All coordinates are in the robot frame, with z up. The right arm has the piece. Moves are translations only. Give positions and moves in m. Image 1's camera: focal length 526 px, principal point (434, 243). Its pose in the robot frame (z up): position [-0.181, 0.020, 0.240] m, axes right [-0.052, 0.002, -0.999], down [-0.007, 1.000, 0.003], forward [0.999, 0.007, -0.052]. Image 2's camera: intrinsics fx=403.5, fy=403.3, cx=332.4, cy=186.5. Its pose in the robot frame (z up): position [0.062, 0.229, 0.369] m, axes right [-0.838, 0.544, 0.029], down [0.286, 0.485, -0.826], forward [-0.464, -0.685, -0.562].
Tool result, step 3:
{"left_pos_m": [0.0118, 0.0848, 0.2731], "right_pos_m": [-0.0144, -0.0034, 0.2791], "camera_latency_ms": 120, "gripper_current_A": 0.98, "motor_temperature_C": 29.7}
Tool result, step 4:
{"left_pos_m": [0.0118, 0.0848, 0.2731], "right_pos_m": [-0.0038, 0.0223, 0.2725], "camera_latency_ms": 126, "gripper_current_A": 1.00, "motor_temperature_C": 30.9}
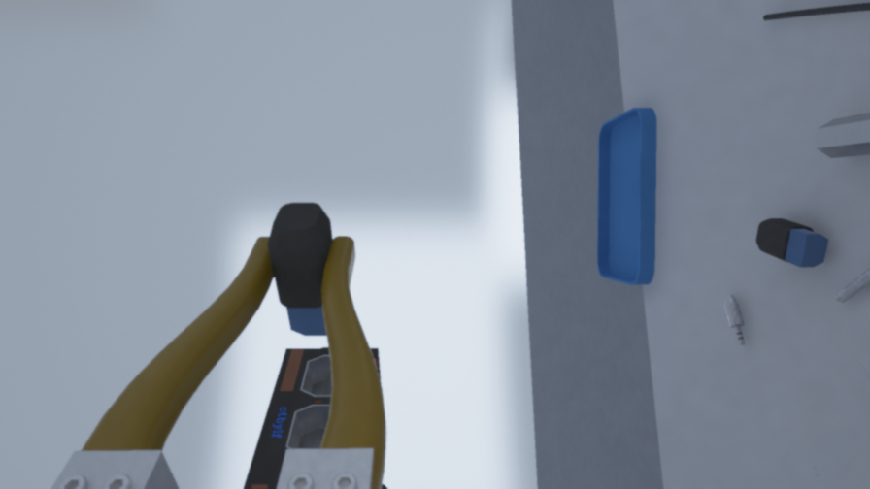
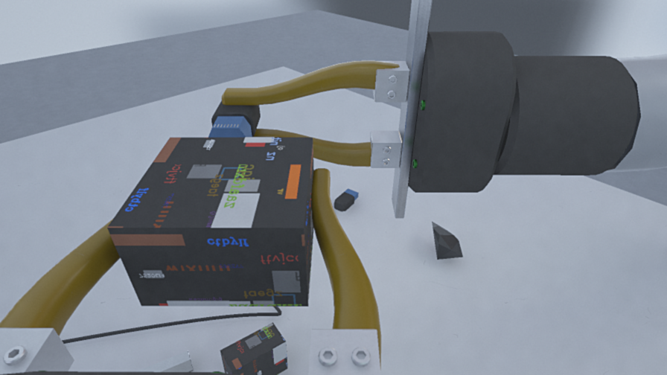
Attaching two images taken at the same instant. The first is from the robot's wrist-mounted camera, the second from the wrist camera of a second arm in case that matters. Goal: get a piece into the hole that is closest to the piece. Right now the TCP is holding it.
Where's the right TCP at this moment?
[-0.0038, 0.0223, 0.2725]
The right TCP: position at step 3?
[-0.0144, -0.0034, 0.2791]
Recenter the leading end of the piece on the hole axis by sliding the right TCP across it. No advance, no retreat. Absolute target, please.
[-0.0038, 0.0223, 0.2725]
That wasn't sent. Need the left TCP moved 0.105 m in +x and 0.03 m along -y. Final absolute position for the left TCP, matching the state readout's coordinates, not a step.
[0.1168, 0.0548, 0.2731]
